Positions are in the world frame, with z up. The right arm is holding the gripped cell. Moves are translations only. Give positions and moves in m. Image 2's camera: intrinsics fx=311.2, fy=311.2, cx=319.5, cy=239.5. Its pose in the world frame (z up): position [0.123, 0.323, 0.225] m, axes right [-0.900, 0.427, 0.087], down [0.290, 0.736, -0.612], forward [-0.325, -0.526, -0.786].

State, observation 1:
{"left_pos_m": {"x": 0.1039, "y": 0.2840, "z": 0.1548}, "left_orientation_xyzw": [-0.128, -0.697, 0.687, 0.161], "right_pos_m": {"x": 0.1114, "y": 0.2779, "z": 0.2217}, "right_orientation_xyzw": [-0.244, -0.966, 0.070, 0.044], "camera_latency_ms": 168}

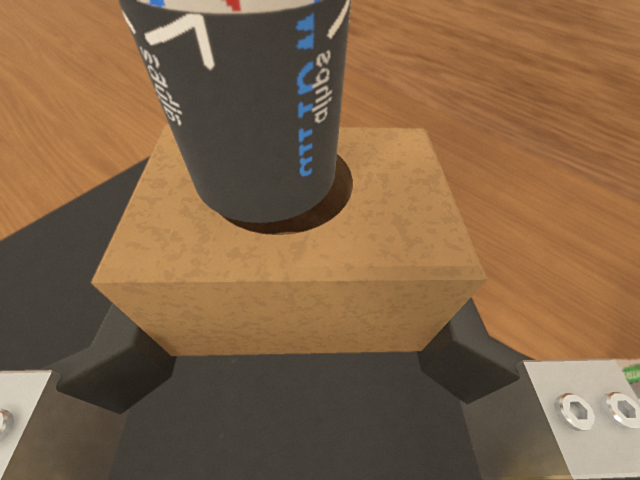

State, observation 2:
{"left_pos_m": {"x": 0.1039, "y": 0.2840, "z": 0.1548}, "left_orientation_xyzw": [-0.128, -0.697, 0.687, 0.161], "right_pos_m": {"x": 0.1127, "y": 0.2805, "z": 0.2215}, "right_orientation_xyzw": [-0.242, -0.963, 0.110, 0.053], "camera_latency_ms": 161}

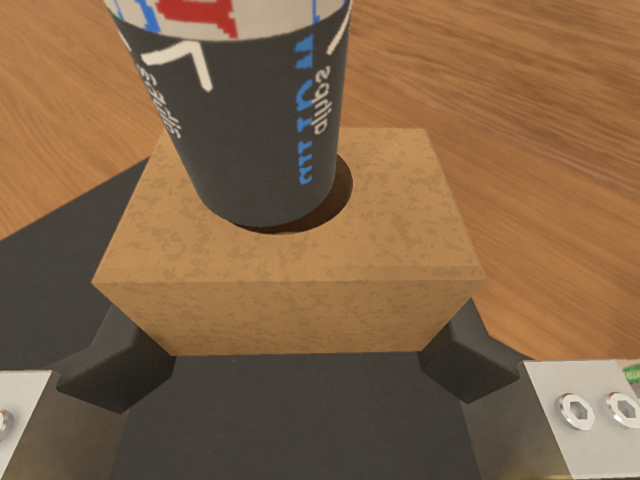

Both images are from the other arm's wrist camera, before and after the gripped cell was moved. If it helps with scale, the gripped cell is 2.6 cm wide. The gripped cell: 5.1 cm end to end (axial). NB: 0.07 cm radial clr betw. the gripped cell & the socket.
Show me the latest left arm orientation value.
[-0.128, -0.697, 0.687, 0.161]
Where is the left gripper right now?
{"x": 0.1039, "y": 0.2840, "z": 0.1548}
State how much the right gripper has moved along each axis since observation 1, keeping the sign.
{"x": 0.0013, "y": 0.0026, "z": -0.0002}
